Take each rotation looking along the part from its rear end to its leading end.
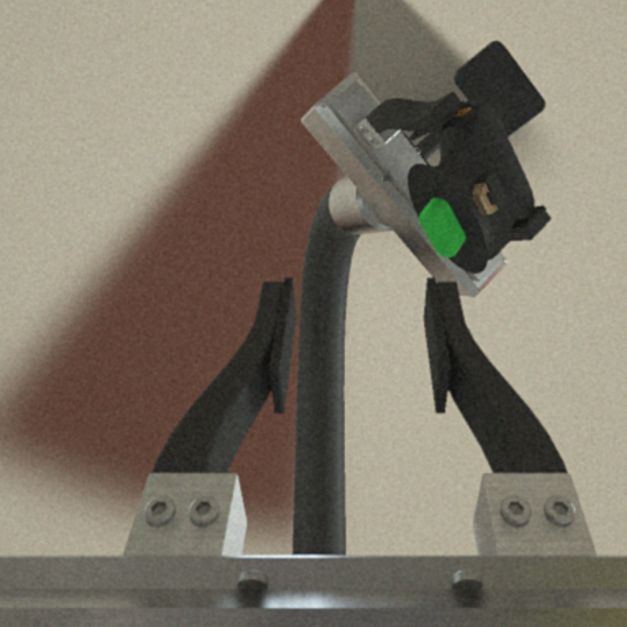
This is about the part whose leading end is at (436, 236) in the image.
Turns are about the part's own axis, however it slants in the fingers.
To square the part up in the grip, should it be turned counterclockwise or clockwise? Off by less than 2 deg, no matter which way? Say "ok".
clockwise
